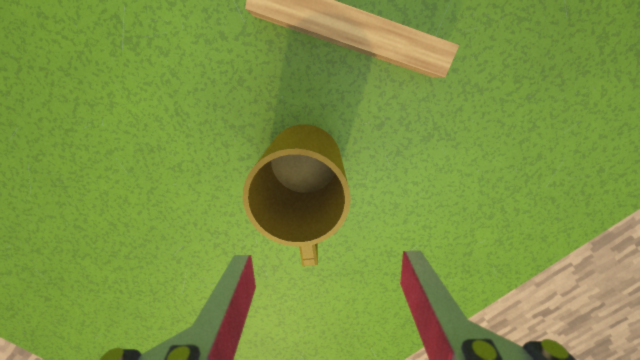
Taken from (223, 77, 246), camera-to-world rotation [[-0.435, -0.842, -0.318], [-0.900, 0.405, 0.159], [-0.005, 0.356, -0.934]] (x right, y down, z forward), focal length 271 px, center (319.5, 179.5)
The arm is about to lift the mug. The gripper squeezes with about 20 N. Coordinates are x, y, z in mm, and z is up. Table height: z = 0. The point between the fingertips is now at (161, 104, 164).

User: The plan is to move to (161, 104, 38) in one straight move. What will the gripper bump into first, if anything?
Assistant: The mug

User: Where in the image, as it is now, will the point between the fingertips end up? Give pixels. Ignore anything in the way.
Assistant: (324, 165)
